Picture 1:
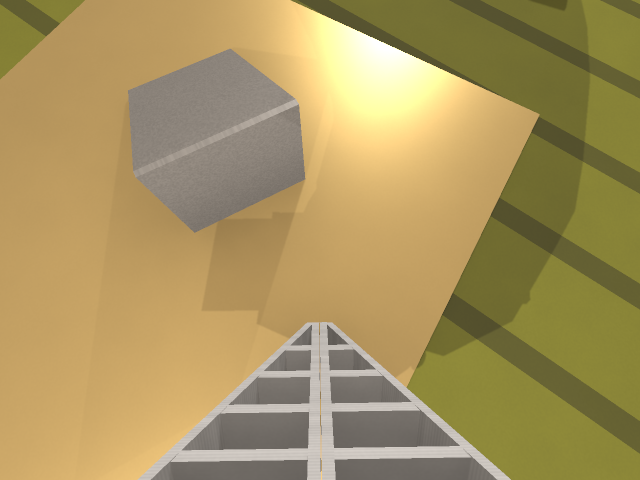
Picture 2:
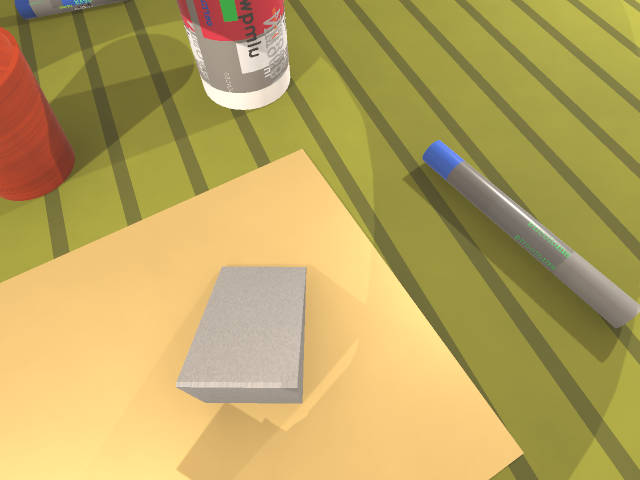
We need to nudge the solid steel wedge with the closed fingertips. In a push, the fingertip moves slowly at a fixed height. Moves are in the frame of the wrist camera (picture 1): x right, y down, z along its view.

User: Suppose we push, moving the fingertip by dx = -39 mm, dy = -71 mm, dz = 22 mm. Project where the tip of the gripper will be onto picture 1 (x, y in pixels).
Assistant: (219, 140)

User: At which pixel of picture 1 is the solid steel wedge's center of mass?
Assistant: (214, 132)

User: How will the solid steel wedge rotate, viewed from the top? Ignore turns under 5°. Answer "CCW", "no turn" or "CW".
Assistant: no turn
